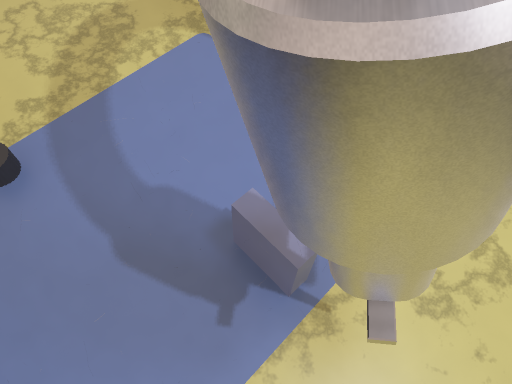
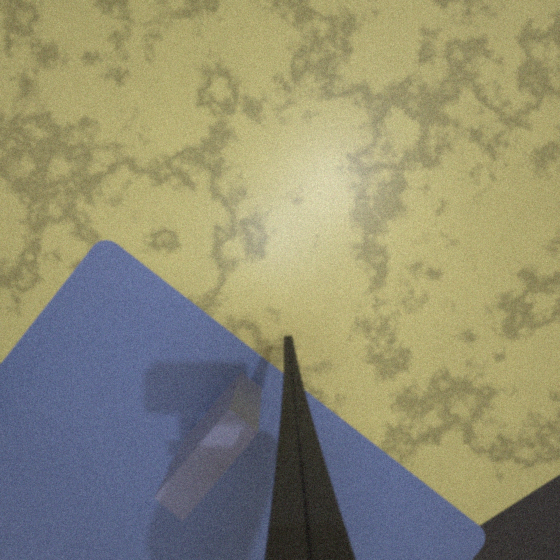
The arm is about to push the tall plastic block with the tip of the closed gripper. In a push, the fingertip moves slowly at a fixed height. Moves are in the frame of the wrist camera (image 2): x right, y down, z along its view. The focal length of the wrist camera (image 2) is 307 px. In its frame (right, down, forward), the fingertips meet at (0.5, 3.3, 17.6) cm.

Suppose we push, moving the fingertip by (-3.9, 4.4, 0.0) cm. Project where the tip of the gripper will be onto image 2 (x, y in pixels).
(219, 414)

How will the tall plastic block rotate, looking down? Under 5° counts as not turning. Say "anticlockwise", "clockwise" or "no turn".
anticlockwise

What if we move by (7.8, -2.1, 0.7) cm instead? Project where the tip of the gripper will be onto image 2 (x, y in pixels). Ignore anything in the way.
(418, 299)

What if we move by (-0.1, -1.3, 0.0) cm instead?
(286, 315)

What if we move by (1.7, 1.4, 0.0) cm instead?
(316, 362)

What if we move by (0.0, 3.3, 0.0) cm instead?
(287, 395)
